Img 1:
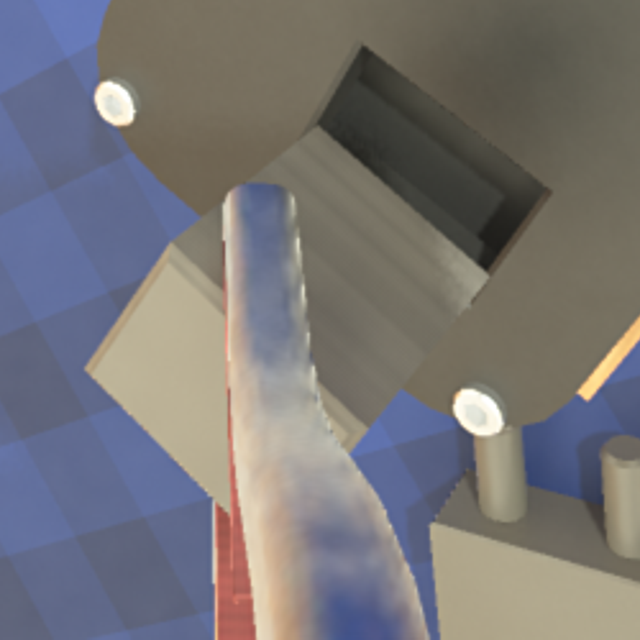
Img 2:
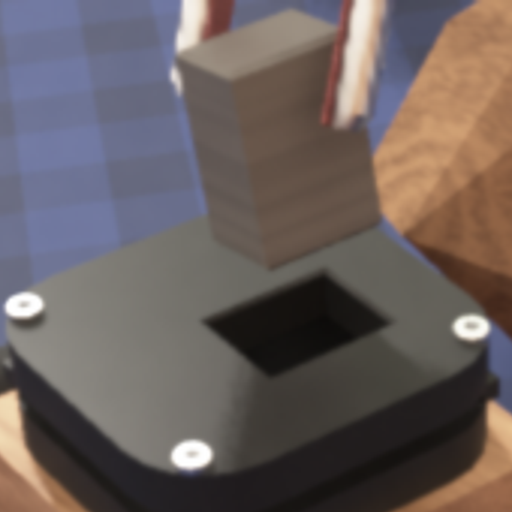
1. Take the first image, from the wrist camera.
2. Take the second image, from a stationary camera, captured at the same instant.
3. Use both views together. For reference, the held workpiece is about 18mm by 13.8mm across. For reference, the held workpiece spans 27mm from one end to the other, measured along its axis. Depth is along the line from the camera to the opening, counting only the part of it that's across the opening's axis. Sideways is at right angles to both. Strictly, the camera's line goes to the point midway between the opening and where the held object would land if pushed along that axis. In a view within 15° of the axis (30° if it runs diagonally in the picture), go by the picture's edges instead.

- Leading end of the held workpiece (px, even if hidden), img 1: (363, 252)
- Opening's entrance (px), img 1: (413, 174)
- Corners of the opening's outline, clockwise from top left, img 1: (359, 47), (544, 191), (466, 300), (294, 158)
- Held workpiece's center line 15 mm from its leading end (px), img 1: (286, 330)
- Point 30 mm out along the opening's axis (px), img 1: (238, 371)
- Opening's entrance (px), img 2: (298, 321)
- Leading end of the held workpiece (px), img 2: (298, 235)
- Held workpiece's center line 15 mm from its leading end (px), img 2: (278, 127)
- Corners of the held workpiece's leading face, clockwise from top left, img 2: (222, 244), (325, 202), (375, 226), (270, 270)
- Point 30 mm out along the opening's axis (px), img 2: (288, 123)
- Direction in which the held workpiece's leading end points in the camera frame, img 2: [0.14, 0.80, 0.58]
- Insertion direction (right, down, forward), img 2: [0.00, 0.71, 0.70]
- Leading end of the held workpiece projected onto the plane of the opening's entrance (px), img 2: (302, 315)
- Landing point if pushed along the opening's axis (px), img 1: (428, 177)
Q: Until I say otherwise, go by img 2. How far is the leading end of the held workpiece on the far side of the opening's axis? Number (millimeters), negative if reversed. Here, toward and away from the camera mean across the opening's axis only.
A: 1
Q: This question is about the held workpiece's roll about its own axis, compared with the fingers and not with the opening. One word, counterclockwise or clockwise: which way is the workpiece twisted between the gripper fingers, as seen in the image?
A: clockwise
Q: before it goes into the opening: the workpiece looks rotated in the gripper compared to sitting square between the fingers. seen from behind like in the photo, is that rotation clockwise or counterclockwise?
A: clockwise
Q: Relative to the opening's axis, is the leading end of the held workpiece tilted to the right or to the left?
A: Right
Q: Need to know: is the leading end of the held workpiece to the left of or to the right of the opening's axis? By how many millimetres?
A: 1 mm right
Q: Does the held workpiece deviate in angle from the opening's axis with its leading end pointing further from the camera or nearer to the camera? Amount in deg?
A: 9° nearer
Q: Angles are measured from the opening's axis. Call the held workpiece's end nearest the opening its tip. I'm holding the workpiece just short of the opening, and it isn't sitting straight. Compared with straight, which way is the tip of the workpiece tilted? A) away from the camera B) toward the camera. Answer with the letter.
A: B
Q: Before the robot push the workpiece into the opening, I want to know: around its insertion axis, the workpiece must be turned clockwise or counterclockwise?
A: Counterclockwise
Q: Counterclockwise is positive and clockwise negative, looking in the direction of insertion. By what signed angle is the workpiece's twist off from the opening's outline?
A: -2°
